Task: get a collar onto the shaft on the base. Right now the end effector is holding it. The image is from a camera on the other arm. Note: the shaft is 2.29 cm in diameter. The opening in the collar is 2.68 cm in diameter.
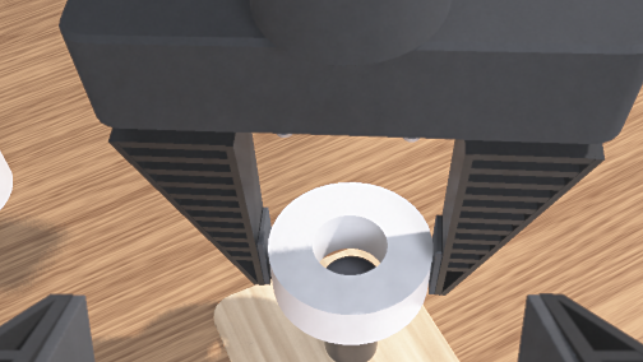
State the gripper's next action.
It's lined up and straight, so guide it straight on.
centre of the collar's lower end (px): x=349, y=276
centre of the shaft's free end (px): x=351, y=280
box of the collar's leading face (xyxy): [272, 216, 427, 345]
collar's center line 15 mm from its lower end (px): x=349, y=253
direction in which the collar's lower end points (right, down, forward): [0.06, 0.59, 0.81]
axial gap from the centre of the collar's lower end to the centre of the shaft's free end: 1.9 mm
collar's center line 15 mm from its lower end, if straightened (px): x=349, y=253
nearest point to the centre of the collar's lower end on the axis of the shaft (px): x=351, y=277
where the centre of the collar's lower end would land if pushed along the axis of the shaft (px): x=349, y=279
